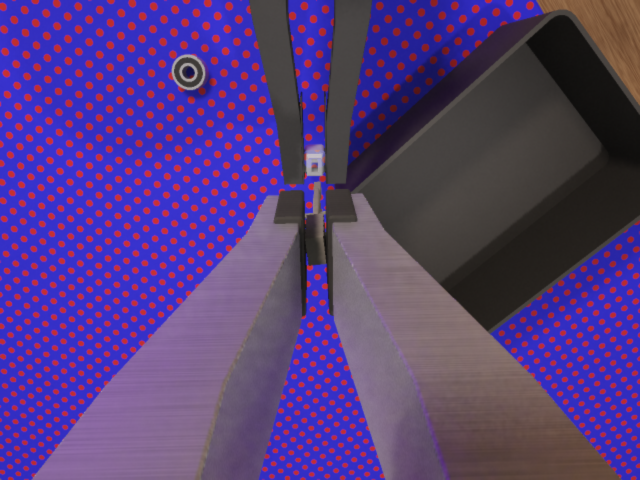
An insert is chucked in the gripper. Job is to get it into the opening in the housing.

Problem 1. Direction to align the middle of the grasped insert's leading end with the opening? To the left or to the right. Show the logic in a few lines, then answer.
Tip at x=317, y=185, opening at x=314, y=167
Gap along the axis ≈ 29.9 mm
Pushed straight in, it lands at x=317, y=167
Its miss has a component of 3.0 px to the right
Scale that way ≈ 2.35 px/mm
Offset = 3.0 / 2.35 = 1.3 mm
Answer: left

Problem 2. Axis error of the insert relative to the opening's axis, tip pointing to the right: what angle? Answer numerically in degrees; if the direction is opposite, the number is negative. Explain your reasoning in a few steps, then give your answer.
Tip at x=317, y=185
50 mm back along its center line: x=316, y=233
If it were straight, that would be at x=318, y=233
The difference has a component of 2.2 px to the left
At about 3.61 px/mm, that's 2.2 / 3.61 = 0.6 mm
Its back end leans asin(0.6 / 50) = 1° that way, so its tip points to the right
Answer: 1
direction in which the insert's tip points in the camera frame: [0.00, -0.36, 0.93]
